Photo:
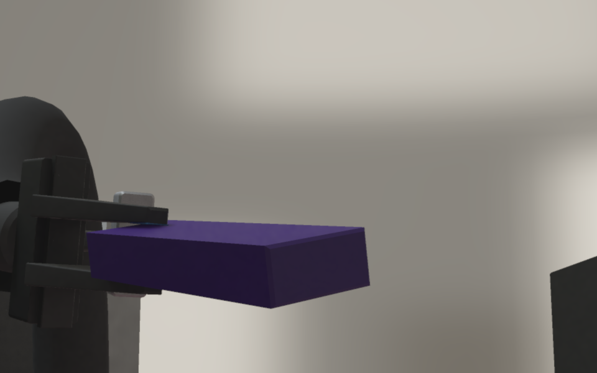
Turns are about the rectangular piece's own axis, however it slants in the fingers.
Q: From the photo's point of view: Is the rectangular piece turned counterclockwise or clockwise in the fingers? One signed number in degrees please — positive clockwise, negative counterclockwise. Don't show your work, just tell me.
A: -12
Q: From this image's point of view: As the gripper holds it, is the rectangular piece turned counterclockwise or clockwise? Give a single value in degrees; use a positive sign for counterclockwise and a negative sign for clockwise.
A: 12
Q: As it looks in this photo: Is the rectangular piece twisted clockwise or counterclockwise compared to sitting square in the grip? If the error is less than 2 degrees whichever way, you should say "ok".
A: counterclockwise
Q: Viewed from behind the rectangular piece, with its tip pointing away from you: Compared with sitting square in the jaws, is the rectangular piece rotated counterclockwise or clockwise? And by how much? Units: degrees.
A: clockwise, 12 degrees
